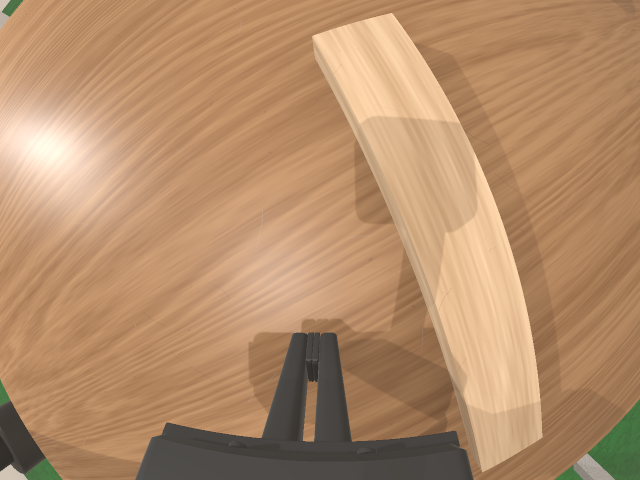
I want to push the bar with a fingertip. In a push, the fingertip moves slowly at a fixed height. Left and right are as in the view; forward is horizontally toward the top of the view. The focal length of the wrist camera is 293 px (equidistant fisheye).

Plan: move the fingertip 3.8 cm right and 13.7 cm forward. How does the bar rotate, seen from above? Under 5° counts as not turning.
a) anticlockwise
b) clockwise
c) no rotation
b
